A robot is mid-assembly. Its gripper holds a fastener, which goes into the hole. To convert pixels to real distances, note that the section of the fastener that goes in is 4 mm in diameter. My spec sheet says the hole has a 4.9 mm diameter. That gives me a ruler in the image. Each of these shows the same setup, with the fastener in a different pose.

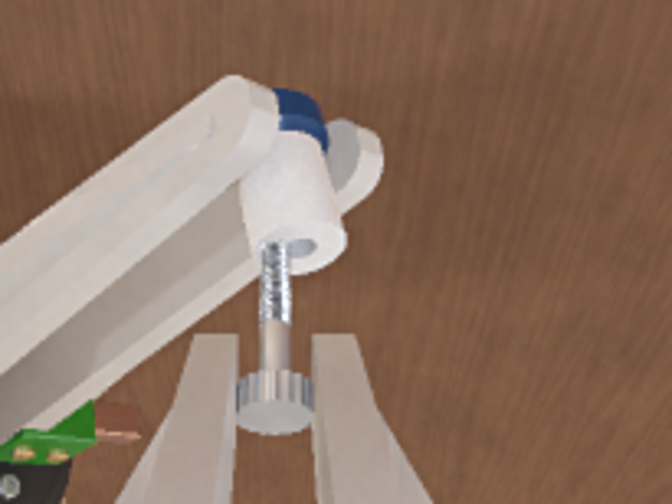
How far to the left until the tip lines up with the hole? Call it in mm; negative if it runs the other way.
-3.2
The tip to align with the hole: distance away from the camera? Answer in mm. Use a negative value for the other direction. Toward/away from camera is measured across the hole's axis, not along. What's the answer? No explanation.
2.3
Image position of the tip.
[275, 248]
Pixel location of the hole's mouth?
[299, 249]
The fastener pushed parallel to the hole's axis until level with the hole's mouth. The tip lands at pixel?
[274, 245]

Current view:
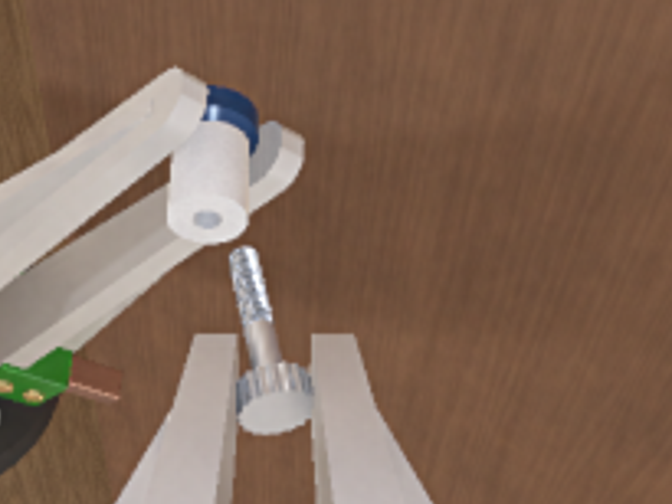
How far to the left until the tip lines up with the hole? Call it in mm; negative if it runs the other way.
5.4
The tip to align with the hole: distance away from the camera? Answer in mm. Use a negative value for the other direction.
17.9
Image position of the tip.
[242, 256]
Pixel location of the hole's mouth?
[207, 219]
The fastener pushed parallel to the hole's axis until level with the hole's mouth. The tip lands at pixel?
[245, 146]
